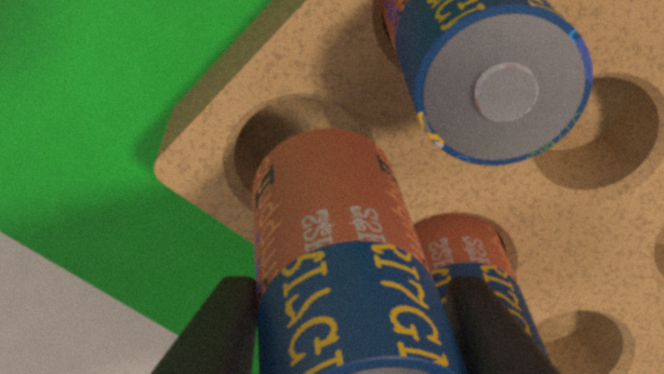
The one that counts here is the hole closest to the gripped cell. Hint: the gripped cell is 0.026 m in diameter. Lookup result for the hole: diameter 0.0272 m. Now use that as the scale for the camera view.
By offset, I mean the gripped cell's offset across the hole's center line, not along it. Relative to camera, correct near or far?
Far

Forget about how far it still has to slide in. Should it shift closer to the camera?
No

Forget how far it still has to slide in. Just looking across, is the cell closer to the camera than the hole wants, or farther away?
closer

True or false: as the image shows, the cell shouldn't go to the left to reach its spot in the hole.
False

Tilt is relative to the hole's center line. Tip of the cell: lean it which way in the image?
Right

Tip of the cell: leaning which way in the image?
Left
